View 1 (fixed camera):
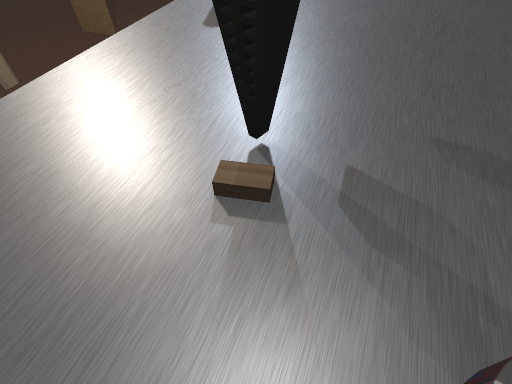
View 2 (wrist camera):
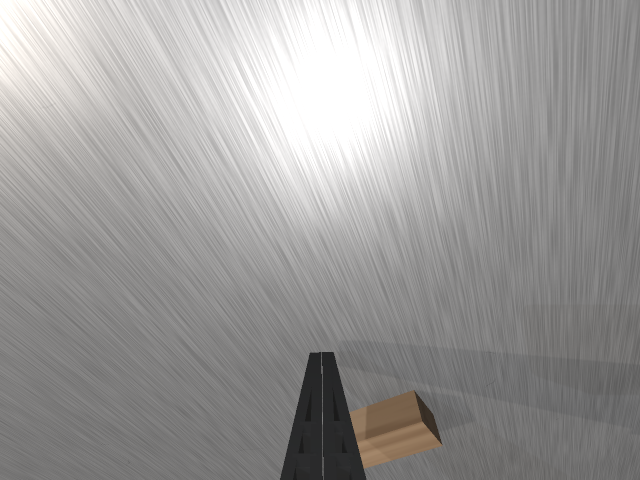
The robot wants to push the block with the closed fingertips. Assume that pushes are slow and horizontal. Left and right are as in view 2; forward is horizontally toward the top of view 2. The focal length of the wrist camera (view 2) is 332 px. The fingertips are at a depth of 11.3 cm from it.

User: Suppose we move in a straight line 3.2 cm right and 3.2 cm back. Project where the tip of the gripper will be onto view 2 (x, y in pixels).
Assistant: [404, 417]

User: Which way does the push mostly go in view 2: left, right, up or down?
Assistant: right

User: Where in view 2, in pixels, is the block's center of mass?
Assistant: [386, 430]

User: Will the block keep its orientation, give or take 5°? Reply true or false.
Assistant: false
